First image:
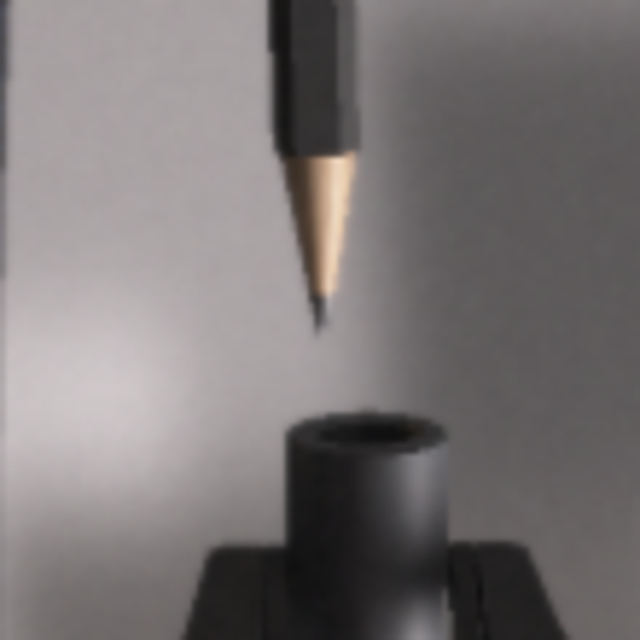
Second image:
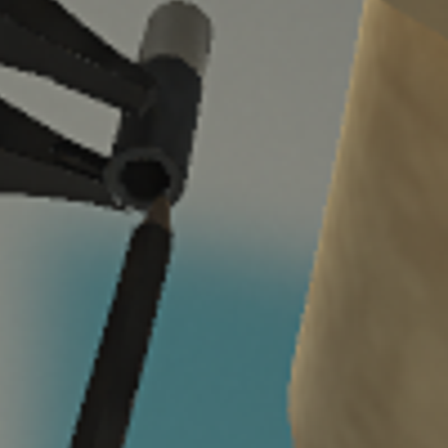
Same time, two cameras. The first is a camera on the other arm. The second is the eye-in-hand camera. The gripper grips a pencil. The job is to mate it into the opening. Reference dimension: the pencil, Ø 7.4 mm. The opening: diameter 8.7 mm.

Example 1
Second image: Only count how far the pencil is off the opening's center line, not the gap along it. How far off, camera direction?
4.0 mm too close to the camera.
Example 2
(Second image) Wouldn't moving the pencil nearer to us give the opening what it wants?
No
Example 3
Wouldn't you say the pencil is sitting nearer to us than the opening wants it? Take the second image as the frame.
Yes
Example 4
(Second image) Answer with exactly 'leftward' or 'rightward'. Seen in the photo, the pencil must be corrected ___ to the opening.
leftward
